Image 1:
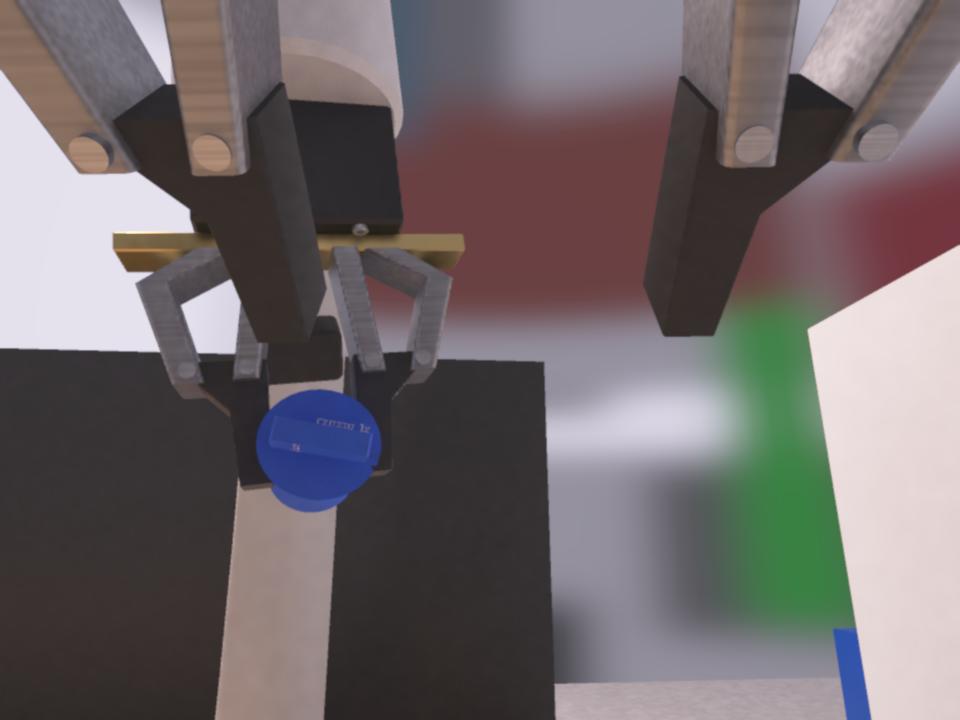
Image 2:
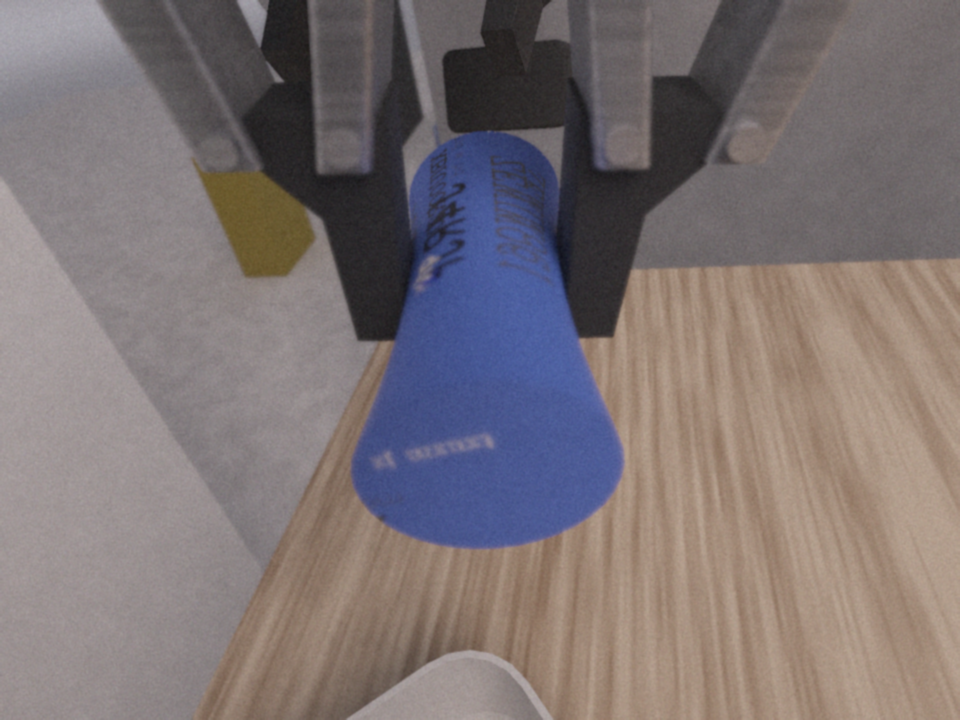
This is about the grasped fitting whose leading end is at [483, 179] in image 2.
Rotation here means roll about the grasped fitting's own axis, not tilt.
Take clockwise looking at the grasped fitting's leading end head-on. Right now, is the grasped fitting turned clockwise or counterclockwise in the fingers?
clockwise
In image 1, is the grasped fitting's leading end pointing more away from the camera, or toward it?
toward
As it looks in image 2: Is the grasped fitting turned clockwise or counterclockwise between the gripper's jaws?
counterclockwise
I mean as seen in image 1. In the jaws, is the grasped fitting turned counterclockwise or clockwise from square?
clockwise
